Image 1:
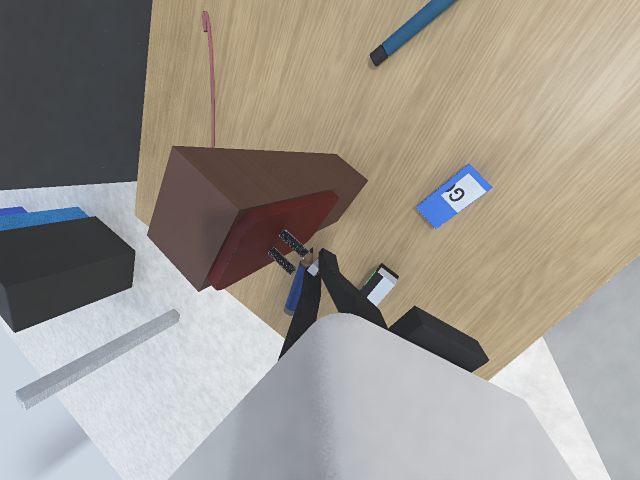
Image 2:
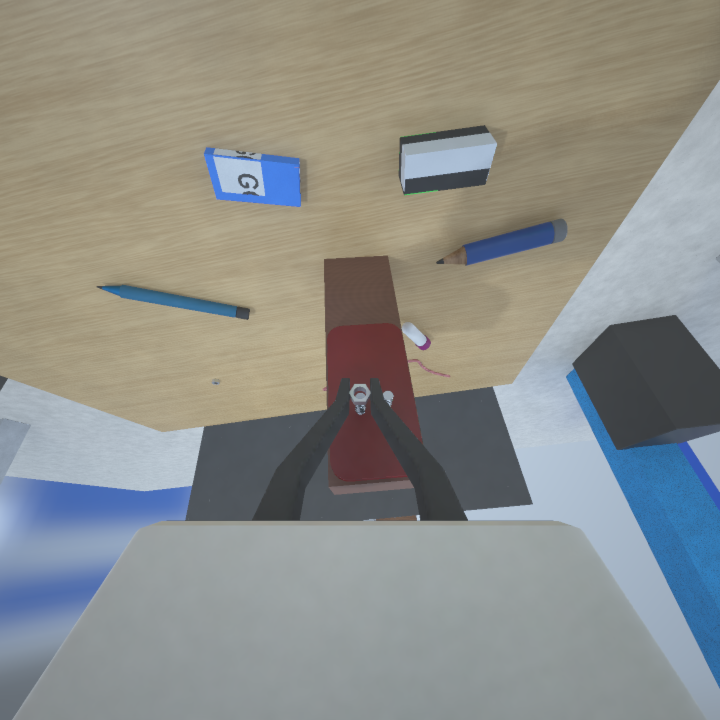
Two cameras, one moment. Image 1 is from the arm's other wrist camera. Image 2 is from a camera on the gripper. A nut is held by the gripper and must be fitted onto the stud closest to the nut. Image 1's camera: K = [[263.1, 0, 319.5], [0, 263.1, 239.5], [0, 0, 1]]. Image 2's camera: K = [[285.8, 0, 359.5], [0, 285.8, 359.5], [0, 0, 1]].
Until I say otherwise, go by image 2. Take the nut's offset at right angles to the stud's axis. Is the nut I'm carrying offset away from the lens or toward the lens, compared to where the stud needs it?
It's offset toward the lens.
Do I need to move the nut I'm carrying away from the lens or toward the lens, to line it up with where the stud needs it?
I need to move it away from the lens.
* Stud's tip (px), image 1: (306, 255)
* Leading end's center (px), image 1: (313, 263)
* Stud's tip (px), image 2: (360, 397)
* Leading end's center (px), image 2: (359, 396)
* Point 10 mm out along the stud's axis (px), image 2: (360, 389)
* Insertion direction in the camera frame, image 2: [0.00, 0.50, 0.86]
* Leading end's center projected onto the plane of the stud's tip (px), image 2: (359, 401)
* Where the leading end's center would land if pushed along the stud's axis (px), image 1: (305, 256)
